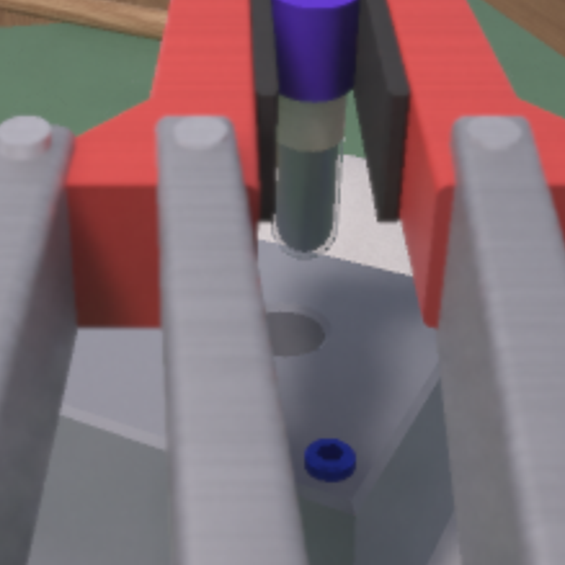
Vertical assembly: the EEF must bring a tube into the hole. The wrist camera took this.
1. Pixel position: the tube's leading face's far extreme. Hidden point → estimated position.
x=303, y=241

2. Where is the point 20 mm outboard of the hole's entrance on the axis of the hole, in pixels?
x=282, y=200

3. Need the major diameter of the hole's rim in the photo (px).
86 px

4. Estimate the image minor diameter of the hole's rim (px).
47 px

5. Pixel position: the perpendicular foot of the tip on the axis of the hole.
x=282, y=217

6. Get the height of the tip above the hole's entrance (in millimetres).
17 mm

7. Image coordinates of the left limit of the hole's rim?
x=239, y=327

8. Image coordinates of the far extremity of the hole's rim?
x=282, y=305

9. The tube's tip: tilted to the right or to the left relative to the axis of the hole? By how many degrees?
Left, 1°

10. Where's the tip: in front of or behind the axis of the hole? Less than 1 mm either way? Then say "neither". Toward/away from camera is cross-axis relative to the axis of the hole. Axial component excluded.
In front

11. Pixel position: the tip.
x=303, y=251

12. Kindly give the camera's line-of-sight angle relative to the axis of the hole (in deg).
58°

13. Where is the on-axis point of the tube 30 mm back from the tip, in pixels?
x=312, y=49

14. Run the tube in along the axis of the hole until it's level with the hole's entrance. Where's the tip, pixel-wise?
x=301, y=366

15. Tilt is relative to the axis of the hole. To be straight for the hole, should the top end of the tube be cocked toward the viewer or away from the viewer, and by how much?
Away from the viewer, 11°

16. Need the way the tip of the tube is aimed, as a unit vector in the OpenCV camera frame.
[0.00, 0.87, 0.49]

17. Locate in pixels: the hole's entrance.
x=282, y=328
